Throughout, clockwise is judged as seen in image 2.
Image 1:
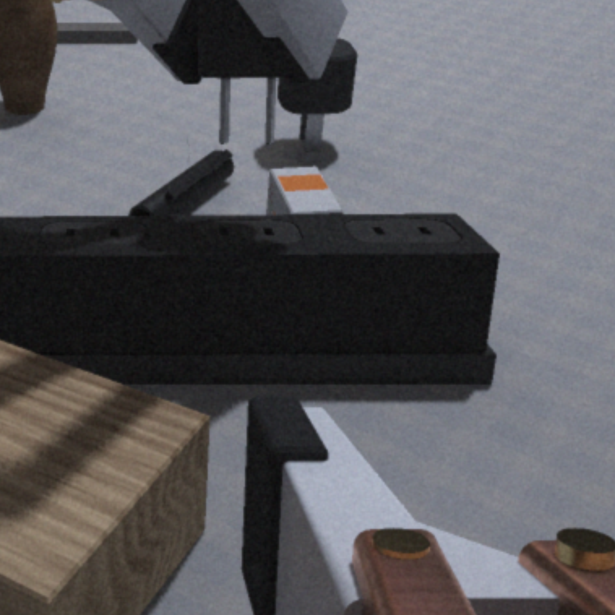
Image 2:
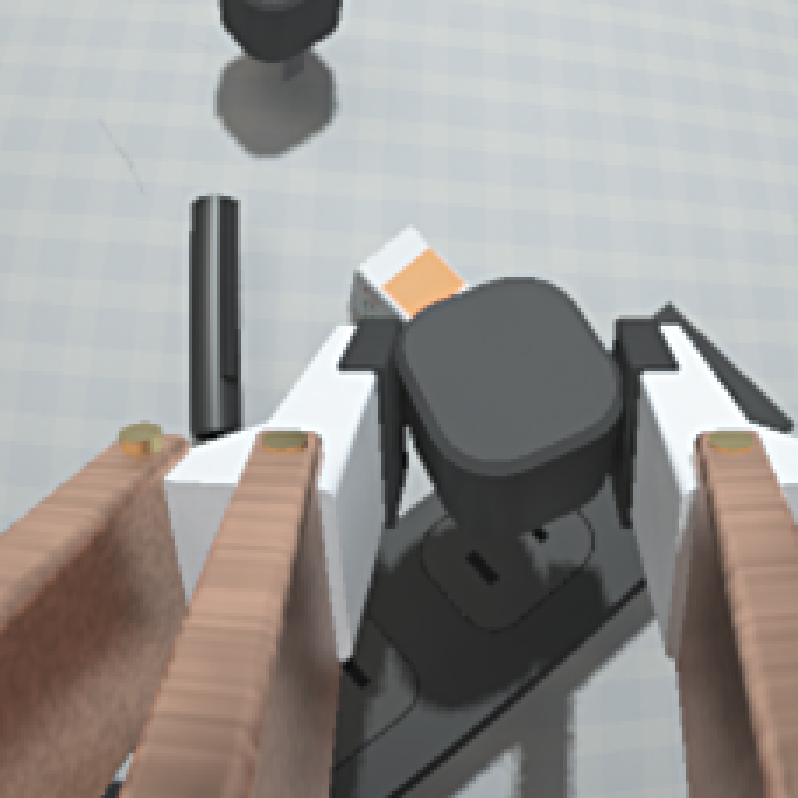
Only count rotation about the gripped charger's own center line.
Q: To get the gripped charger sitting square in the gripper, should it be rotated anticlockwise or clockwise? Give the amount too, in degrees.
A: 26° clockwise
